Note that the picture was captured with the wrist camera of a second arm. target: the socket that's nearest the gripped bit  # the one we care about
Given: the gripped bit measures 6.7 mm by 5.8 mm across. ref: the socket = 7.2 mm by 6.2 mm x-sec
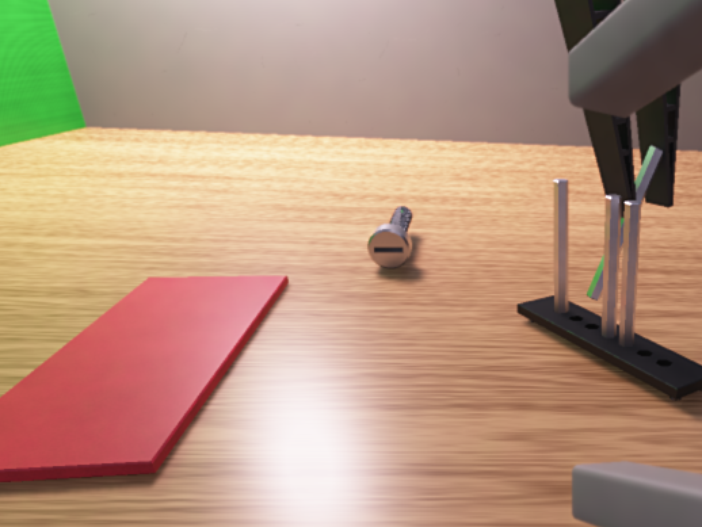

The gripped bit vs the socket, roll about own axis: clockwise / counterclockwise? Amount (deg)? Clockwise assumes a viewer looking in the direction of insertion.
Can't tell exactly from this view: probably between 11° clockwise and 31° counterclockwise. I'd look again from closer, or from another side.
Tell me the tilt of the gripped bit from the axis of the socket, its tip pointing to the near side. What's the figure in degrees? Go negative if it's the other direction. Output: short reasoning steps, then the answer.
If it were straight, the gripped bit would be seen about 70° from end-on
It's seen about 78° from end-on
Its tail end leans 78 - 70 = 8° to the far side, so its tip points to the near side
Answer: 8
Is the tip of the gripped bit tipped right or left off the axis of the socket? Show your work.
Tip at [592, 297]
50 mm back along its center line: [639, 189]
If it were straight, that would be at [595, 180]
The difference has a component of 45.3 px right
At about 2.43 px/mm, that's 45.3 / 2.43 = 18.6 mm
Its tail end leans asin(18.6 / 50) = 22° that way, so its tip points left
Answer: Left
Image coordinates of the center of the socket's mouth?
[592, 326]
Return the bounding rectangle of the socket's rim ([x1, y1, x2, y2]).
[584, 323, 599, 329]
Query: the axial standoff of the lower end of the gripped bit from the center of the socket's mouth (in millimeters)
13.5 mm
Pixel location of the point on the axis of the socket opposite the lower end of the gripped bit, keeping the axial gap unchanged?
[592, 297]
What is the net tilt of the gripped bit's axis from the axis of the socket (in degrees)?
23°
